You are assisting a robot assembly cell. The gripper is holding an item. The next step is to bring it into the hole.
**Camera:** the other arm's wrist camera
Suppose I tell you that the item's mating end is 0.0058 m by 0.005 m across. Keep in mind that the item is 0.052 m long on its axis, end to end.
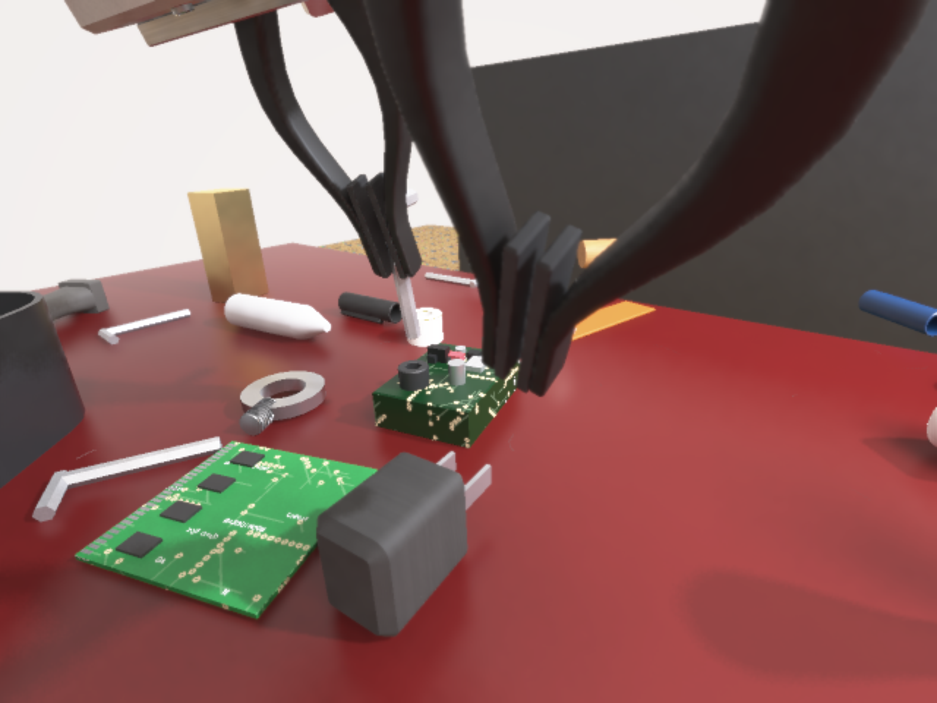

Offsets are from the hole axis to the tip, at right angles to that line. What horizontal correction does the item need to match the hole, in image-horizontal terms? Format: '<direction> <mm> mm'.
left 1.3 mm

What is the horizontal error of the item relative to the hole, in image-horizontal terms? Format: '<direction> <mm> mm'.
right 1.3 mm

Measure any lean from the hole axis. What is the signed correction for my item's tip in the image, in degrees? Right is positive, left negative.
-7°

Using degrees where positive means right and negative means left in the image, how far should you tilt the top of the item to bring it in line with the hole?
7°
